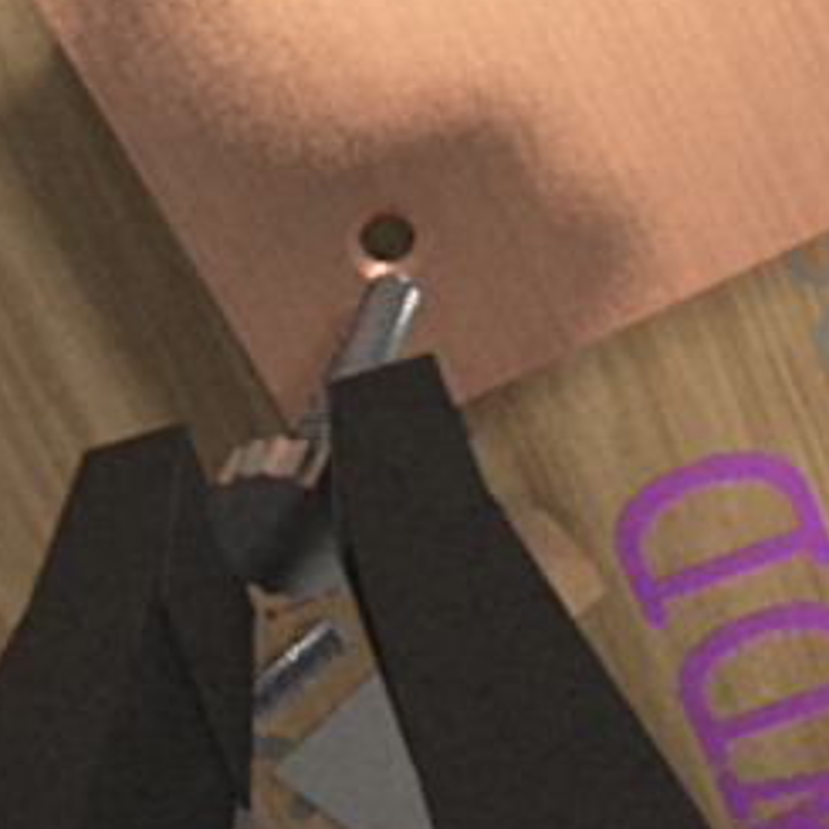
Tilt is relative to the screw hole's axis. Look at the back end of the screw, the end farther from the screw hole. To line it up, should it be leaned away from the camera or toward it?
Toward it
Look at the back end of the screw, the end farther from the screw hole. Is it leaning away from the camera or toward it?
Away
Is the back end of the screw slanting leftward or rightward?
It slants leftward.
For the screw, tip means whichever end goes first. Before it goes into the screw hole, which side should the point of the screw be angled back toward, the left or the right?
It should be angled back toward the left.
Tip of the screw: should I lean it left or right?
Left.
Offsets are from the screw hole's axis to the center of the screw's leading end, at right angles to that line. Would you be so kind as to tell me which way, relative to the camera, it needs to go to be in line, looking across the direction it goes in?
Toward the camera
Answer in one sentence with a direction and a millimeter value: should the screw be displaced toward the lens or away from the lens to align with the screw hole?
It should be displaced 3 mm toward the lens.
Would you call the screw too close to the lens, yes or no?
No
